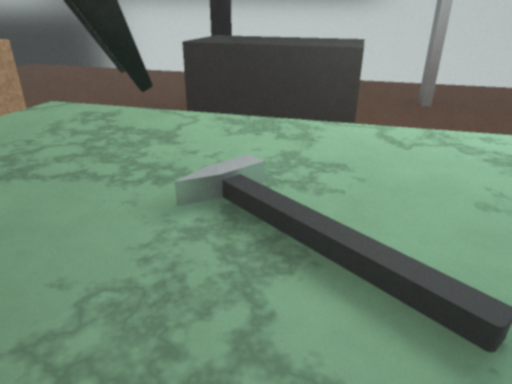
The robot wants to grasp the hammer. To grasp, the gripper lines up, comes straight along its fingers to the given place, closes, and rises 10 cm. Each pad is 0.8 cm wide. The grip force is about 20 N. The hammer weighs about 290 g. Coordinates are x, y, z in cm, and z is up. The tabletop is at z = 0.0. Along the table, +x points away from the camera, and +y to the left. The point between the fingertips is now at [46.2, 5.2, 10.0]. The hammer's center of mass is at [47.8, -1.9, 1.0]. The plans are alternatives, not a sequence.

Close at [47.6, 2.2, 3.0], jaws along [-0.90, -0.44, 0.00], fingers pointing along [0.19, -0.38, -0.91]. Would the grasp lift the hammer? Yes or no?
No

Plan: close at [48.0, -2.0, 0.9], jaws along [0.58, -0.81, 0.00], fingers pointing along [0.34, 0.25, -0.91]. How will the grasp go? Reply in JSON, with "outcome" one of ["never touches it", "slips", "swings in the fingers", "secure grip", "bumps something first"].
{"outcome": "secure grip"}

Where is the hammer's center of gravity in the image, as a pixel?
[238, 184]

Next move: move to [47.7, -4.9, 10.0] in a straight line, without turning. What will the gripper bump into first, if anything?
Nothing
